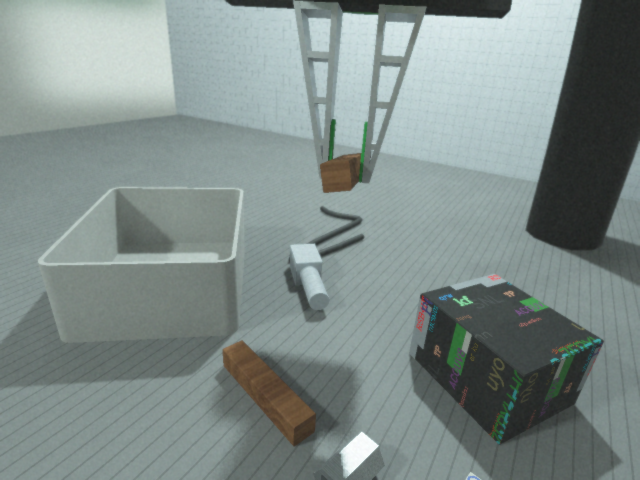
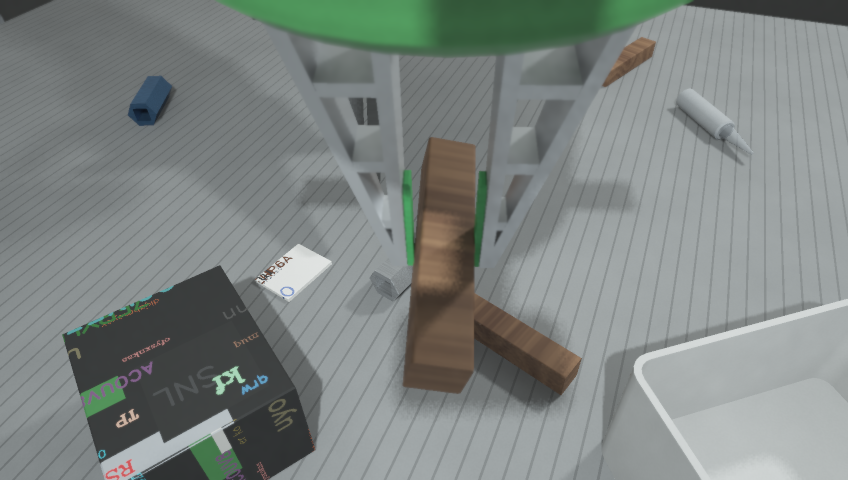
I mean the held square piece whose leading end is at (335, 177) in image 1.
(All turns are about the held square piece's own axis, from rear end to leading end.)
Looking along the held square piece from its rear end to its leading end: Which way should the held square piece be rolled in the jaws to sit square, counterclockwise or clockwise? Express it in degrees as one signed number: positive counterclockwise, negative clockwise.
11
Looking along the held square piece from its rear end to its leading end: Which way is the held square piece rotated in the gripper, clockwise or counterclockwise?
Clockwise
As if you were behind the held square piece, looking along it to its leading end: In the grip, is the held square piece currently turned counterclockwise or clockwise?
Clockwise
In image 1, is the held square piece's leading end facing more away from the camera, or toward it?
Toward
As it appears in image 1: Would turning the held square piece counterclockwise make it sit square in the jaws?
No
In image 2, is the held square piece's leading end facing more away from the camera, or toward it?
Away
